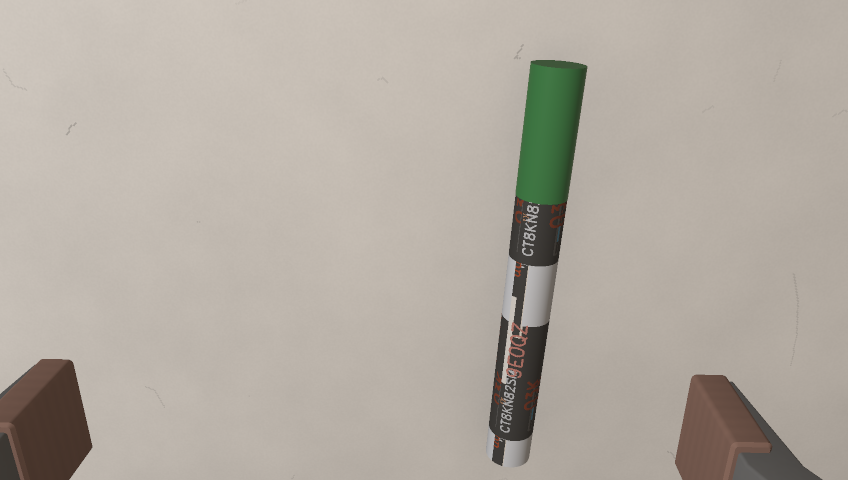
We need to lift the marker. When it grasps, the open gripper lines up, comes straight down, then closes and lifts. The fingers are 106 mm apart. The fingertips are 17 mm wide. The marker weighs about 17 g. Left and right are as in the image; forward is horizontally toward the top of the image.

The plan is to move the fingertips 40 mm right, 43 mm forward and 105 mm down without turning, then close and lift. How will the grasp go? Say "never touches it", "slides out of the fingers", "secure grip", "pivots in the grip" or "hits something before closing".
secure grip

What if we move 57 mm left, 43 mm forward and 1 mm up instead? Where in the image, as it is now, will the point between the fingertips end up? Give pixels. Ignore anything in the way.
(0, 180)

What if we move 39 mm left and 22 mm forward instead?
(142, 297)

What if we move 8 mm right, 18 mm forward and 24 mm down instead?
(429, 265)

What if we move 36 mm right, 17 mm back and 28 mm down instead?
(551, 399)

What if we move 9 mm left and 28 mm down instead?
(348, 329)

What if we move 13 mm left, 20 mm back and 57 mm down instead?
(353, 339)
